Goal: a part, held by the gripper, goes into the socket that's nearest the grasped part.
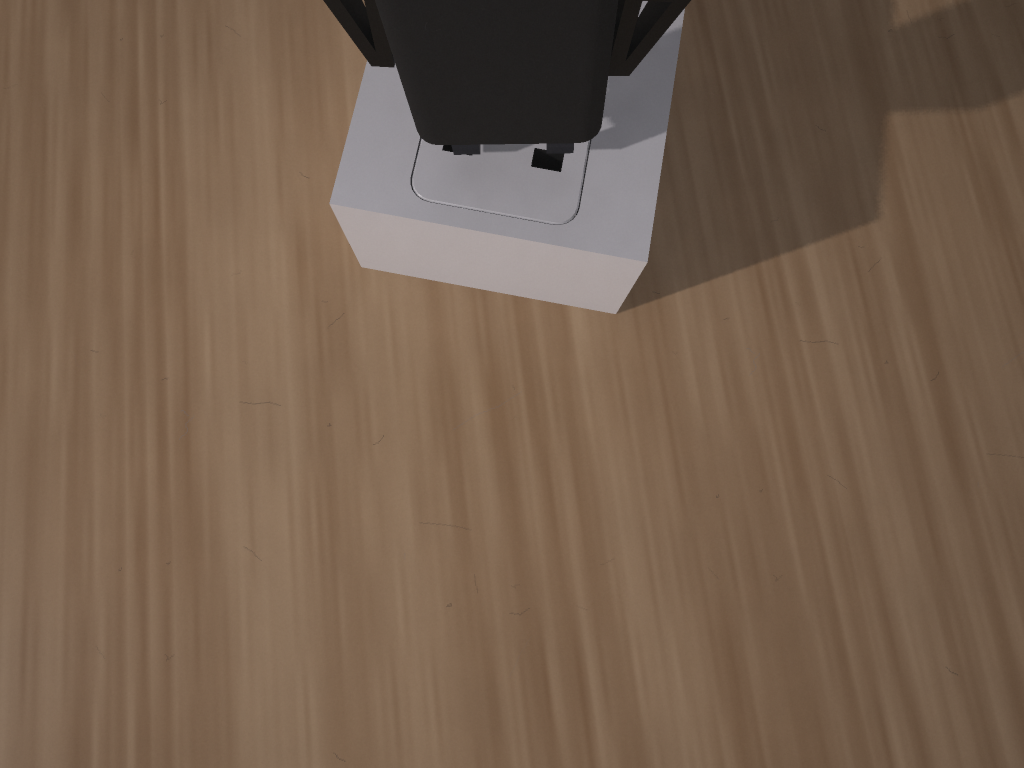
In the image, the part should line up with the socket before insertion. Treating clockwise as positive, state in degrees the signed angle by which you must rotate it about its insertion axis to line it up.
+9°
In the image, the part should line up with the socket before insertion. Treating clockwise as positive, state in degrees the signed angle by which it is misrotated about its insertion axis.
-9°
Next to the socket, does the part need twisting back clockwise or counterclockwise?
clockwise
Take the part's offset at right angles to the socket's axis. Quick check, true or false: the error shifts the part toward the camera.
True
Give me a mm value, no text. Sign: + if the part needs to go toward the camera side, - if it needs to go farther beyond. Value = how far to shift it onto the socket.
-1.4
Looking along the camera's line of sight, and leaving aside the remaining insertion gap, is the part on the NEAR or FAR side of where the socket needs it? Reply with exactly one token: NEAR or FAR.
NEAR
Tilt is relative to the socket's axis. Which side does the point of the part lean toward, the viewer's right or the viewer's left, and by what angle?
The viewer's right, 5°
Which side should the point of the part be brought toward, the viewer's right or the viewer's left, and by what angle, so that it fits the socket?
The viewer's left, 5°
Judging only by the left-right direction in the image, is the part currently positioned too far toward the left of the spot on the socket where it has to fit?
No
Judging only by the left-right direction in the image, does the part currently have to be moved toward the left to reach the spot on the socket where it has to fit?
Yes
